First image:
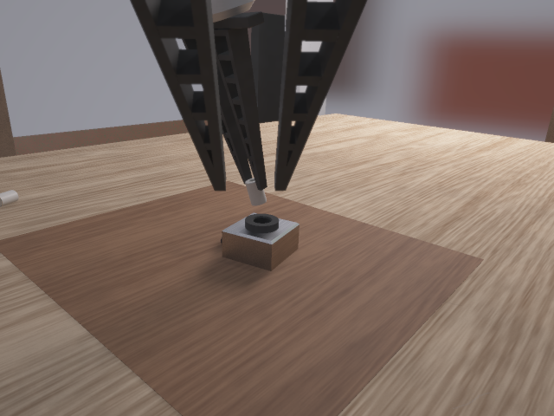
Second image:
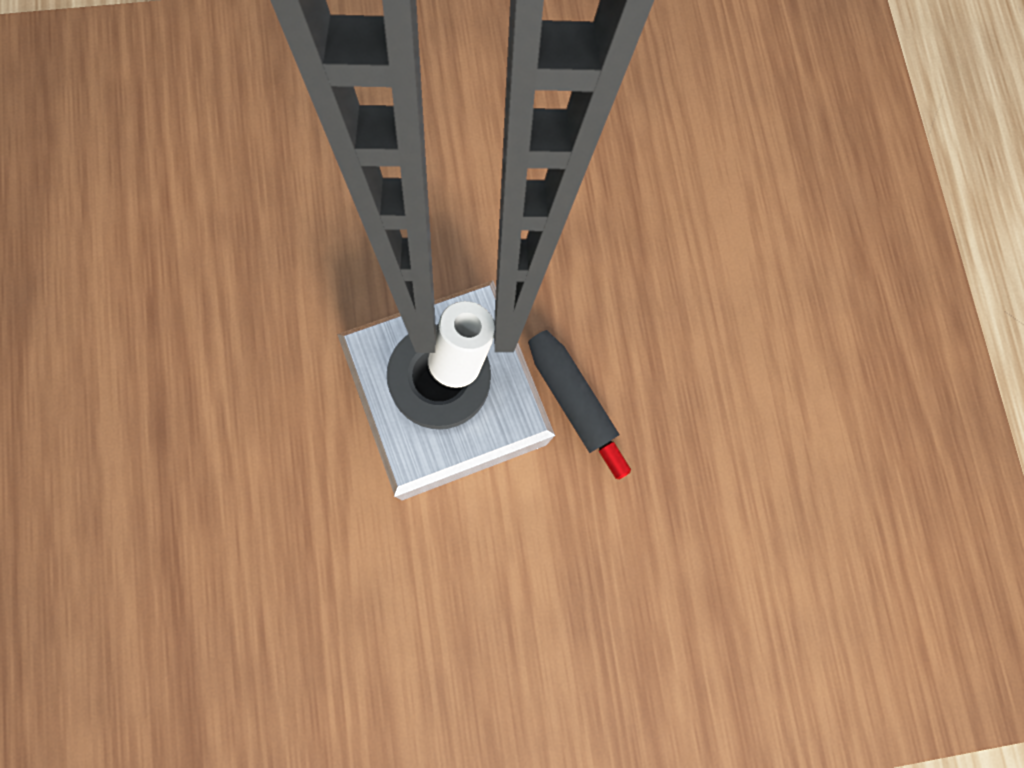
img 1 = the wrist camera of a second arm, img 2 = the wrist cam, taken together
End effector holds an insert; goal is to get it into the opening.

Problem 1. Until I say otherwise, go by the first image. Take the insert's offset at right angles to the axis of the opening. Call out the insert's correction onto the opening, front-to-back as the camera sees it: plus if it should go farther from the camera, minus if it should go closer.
-3.3 mm

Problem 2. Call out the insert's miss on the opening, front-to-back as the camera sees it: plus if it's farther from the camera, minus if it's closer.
+3.3 mm

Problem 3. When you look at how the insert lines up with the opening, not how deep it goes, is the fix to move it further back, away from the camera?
No

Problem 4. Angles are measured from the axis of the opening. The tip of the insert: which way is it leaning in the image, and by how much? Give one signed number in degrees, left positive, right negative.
-16.0°

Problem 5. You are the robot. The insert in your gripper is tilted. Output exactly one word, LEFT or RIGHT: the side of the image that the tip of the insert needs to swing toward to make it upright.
LEFT

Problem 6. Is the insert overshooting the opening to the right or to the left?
left

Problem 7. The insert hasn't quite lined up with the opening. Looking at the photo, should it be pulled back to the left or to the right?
It should be pulled back to the right.
